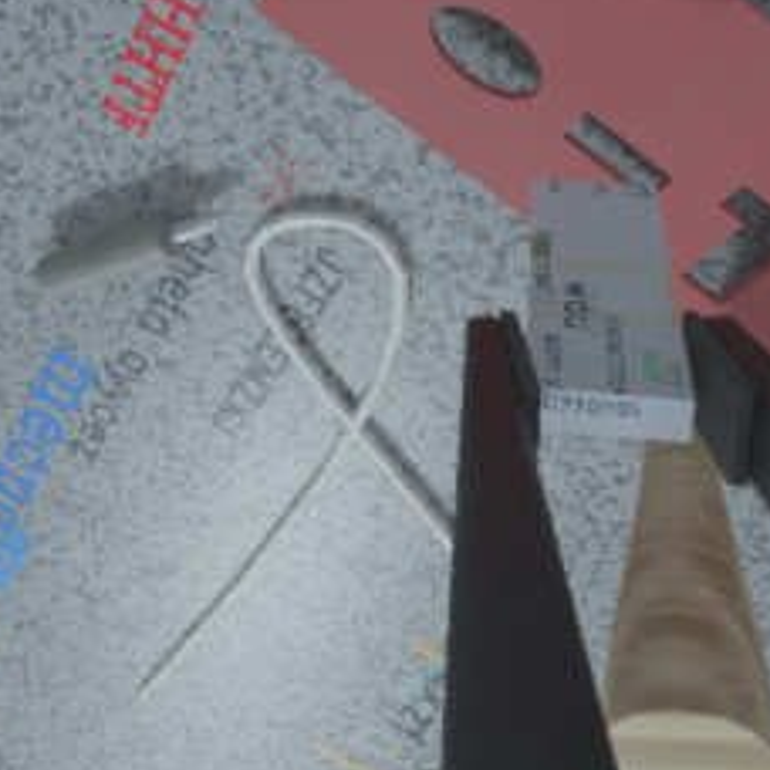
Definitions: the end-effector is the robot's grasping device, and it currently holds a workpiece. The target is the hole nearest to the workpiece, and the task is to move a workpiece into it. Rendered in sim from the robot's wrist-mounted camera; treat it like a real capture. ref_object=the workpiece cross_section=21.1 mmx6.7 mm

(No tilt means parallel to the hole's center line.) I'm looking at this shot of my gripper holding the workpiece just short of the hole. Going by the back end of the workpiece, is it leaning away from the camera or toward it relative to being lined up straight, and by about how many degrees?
Toward the camera, 4°
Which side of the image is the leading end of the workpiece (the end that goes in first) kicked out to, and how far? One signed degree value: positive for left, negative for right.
4°
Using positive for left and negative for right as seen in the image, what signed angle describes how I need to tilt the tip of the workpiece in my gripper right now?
-4°
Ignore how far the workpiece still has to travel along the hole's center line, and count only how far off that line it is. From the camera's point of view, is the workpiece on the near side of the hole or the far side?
The near side.
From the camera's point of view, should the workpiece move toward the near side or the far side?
Toward the far side.
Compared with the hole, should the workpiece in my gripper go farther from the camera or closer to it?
It should go farther from the camera.
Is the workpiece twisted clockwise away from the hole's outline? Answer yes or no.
No
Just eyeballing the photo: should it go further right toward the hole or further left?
It should go further right.
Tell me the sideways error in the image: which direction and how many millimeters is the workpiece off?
Left, 4 mm
